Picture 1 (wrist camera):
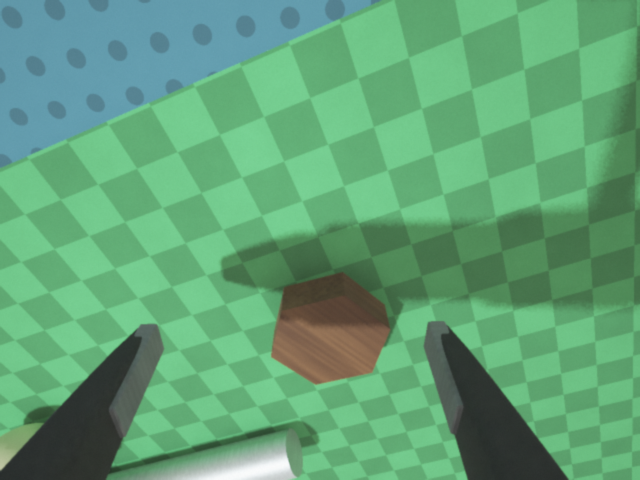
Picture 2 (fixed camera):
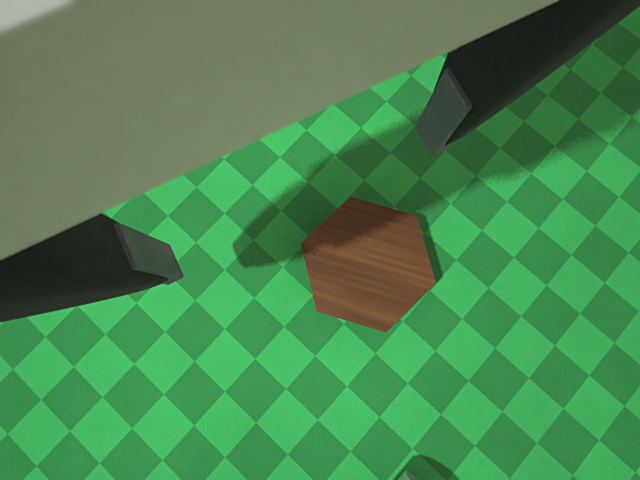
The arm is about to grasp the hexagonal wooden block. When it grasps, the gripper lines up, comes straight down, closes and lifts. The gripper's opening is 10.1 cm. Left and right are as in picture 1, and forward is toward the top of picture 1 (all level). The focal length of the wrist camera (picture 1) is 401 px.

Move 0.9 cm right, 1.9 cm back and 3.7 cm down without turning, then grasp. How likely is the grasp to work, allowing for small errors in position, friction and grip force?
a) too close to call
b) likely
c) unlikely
b
